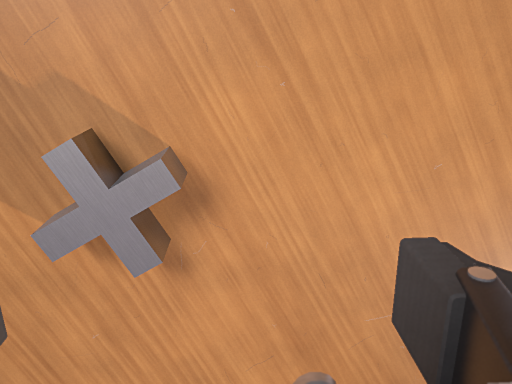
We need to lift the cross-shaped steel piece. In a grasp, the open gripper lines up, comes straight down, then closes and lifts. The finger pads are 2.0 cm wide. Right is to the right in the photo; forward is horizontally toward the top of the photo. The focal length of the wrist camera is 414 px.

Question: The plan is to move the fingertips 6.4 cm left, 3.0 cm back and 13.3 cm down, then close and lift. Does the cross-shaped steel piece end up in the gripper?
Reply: Yes

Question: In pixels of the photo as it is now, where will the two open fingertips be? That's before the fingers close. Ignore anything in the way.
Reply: (23, 211) and (188, 207)
